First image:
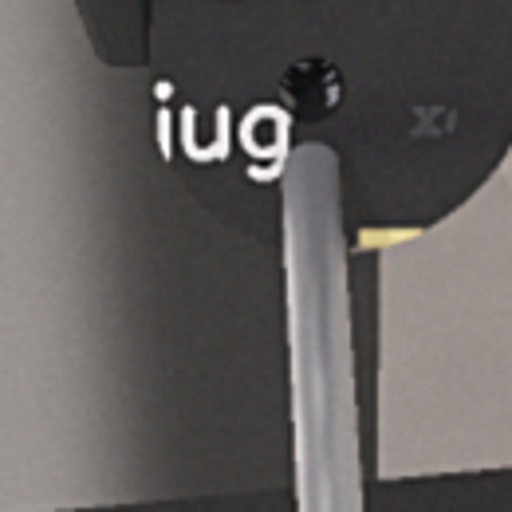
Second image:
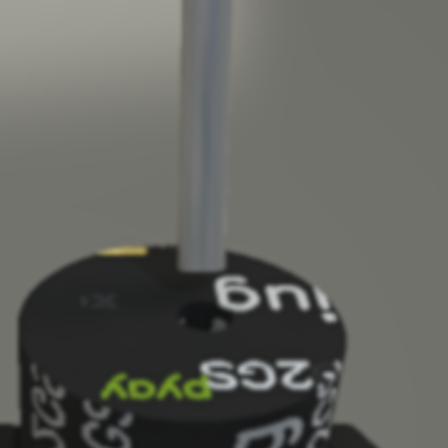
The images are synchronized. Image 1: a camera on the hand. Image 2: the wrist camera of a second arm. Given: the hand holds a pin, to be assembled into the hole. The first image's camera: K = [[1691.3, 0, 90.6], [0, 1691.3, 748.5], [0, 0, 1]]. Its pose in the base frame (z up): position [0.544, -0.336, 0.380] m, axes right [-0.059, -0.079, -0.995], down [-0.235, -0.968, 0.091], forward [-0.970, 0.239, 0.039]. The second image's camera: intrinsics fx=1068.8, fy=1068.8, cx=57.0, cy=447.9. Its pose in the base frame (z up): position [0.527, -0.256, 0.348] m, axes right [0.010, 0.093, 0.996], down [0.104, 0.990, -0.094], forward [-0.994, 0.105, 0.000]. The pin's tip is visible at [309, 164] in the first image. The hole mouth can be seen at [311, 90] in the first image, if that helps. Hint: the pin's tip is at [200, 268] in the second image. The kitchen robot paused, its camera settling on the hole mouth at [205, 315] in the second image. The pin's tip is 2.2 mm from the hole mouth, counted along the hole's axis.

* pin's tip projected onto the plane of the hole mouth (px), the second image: [199, 288]
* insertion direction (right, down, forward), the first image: [0.04, -0.69, 0.72]
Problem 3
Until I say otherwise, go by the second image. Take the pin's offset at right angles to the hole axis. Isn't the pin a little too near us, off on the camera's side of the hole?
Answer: No
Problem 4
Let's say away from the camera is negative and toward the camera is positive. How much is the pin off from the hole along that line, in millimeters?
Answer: -5.0 mm
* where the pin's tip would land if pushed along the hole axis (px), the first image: [308, 152]
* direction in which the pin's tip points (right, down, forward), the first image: [0.01, -0.91, 0.42]
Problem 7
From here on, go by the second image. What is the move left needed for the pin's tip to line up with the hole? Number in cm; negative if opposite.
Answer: -0.08
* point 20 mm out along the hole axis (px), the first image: [327, 208]
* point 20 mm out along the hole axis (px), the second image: [226, 104]
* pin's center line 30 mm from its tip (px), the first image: [329, 483]
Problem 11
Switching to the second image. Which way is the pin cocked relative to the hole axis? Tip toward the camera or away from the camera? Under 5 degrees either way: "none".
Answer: toward
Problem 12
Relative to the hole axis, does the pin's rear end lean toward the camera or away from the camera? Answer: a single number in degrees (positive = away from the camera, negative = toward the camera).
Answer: 21.3
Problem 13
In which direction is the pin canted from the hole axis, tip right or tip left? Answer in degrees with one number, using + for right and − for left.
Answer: 4.1
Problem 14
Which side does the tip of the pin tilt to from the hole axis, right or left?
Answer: right
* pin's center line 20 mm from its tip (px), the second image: [206, 44]
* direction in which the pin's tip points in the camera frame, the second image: [0.02, 0.96, 0.29]
